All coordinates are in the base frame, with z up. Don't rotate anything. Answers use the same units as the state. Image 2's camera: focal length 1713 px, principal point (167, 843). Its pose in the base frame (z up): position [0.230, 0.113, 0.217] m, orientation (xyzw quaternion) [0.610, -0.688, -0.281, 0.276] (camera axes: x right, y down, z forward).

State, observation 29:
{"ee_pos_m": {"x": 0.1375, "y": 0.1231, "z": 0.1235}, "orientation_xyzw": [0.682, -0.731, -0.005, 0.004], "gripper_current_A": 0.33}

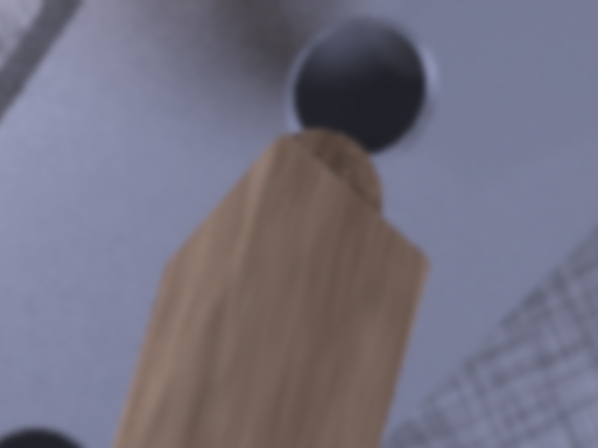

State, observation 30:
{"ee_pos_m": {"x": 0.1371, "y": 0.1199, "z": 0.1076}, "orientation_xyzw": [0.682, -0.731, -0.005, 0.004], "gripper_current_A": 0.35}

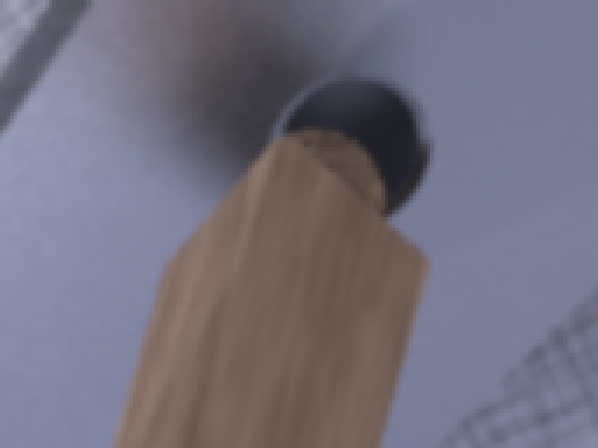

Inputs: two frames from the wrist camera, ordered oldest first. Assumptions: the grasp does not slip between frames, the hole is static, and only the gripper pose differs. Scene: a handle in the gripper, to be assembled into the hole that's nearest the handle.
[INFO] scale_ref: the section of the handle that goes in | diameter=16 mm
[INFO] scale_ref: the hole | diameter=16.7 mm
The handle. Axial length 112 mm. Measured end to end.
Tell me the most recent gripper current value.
0.35 A

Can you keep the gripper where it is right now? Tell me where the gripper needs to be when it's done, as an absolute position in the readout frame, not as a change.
{"x": 0.1371, "y": 0.1199, "z": 0.1076}
